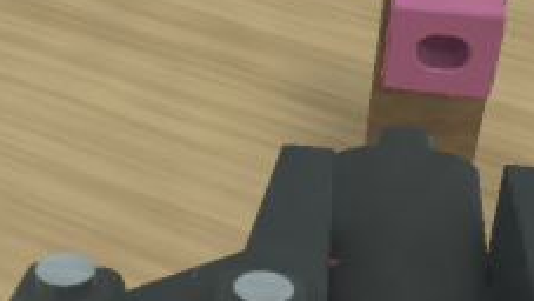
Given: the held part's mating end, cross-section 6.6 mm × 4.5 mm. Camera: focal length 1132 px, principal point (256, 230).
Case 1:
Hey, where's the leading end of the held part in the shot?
(404, 140)
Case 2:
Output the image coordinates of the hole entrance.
(442, 54)
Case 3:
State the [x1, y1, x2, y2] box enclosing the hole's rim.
[415, 36, 469, 71]
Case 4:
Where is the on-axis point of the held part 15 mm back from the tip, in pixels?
(405, 219)
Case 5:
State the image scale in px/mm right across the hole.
7.7
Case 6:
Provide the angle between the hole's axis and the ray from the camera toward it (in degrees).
30
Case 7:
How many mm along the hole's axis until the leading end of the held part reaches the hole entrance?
21 mm
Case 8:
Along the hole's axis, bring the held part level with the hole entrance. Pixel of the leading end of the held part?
(408, 52)
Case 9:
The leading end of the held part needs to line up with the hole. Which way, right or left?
Right
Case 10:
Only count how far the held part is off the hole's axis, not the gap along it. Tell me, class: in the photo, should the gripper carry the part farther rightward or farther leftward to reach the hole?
It should carry it farther rightward.
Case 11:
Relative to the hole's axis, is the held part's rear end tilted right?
Yes
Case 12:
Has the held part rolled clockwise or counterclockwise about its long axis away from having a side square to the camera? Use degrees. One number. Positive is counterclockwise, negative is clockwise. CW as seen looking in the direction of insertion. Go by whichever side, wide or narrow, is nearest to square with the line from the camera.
-8
